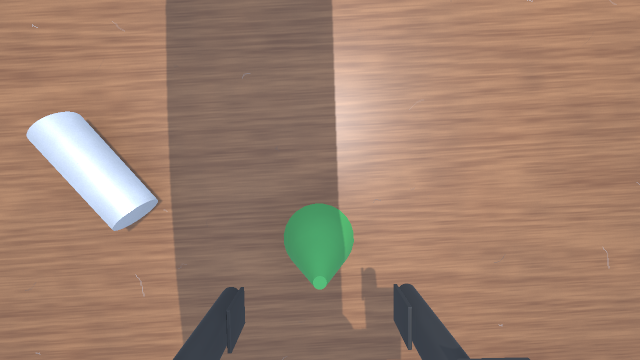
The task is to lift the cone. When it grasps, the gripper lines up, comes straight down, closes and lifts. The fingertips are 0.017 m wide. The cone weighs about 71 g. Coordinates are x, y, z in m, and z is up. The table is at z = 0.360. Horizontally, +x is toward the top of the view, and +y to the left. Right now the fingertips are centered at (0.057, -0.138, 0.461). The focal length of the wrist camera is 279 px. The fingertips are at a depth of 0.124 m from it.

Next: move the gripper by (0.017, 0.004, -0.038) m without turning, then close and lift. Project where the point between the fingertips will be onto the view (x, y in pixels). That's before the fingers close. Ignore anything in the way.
(312, 241)

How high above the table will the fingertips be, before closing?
0.063 m

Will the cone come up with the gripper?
No.
